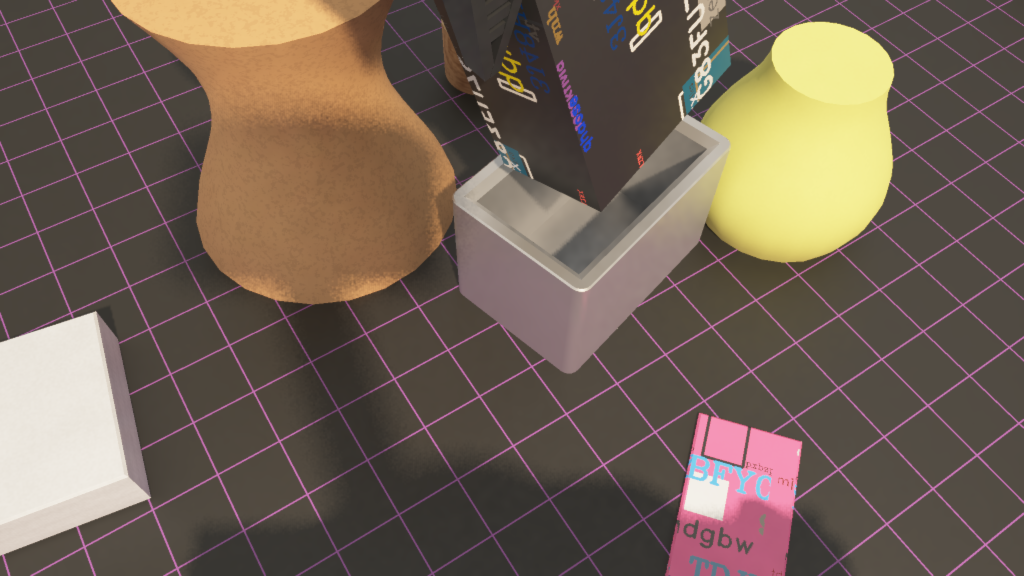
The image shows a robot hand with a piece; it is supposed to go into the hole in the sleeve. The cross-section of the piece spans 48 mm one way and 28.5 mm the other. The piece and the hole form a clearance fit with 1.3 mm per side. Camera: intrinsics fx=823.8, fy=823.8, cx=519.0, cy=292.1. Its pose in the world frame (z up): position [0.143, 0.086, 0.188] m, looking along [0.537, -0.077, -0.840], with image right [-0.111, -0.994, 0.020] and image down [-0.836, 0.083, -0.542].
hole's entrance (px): (595, 168)
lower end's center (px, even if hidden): (617, 118)
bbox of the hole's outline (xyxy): [476, 83, 708, 269]
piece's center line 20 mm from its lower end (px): (600, 49)
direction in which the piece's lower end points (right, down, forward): [0.27, 0.54, 0.79]
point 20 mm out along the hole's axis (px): (604, 107)
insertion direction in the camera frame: [-0.02, 0.54, 0.84]
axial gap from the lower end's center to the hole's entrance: 13.7 mm
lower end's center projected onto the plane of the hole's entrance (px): (610, 159)
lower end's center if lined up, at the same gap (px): (601, 128)

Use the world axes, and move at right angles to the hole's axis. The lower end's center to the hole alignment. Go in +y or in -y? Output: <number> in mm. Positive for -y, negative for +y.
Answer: -4.2

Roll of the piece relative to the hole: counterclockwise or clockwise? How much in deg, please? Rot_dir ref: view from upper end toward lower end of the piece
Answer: 0 degrees

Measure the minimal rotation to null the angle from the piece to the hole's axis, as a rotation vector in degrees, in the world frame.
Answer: [17, -3, 0]

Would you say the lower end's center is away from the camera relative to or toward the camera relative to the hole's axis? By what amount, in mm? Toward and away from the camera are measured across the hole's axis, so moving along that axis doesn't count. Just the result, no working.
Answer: 3.8 mm away

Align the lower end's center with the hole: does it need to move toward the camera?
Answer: yes

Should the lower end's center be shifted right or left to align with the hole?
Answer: left

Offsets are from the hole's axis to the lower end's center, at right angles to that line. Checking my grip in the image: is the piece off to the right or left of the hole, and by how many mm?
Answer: Right, 3.2 mm

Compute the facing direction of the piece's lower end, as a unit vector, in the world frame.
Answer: [-0.06, -0.29, -0.96]

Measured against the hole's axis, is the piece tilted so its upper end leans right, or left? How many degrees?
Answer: 17 degrees left

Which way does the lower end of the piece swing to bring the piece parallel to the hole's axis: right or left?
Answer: left

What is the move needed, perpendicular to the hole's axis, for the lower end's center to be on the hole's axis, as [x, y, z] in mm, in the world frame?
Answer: [-2.8, 4.2, 0.0]
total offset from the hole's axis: 5.0 mm
